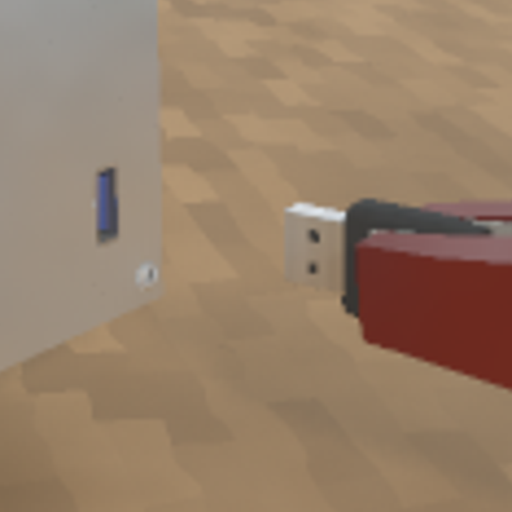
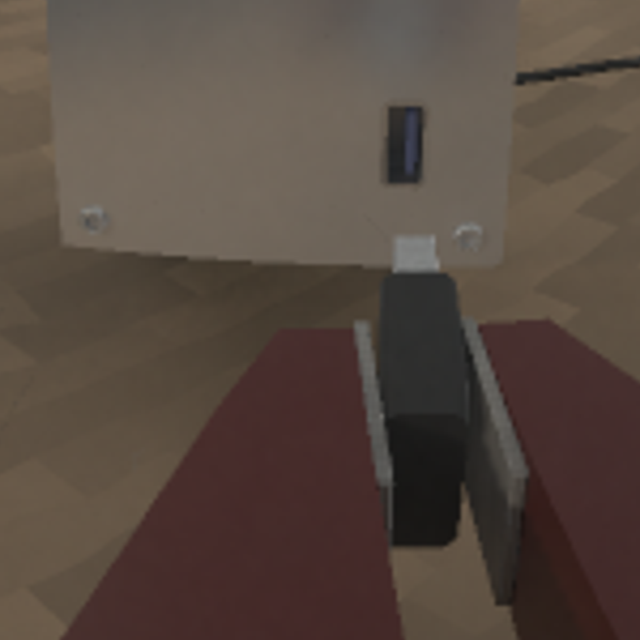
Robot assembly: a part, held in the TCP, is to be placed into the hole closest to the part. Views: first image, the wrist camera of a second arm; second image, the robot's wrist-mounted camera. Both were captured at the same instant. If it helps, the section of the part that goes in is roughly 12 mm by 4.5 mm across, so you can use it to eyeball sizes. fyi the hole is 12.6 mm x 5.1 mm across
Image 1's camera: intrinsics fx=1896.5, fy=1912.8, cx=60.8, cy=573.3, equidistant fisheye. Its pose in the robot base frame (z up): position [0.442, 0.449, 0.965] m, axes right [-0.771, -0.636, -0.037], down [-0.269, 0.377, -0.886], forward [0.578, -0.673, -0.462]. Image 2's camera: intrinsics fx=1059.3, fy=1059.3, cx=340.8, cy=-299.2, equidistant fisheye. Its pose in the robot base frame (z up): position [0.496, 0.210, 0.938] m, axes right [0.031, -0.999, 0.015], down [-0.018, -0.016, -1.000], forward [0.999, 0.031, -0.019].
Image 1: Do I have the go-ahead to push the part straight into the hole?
Yes. It's lined up and straight, so push it straight in.
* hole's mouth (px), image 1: (107, 204)
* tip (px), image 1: (291, 242)
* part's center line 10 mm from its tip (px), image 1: (344, 253)
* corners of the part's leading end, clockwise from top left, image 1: (283, 209), (299, 202), (298, 274), (283, 281)
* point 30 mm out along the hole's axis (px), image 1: (253, 234)
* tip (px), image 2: (412, 280)
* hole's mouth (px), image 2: (404, 145)
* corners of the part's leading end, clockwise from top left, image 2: (394, 235), (435, 236), (430, 323), (390, 322)
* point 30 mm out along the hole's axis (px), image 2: (411, 249)
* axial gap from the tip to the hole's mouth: 37.4 mm
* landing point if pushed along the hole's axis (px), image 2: (404, 144)
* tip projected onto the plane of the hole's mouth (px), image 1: (107, 204)
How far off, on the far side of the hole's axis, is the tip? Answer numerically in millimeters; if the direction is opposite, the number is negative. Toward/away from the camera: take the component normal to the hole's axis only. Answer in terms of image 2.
-0.1
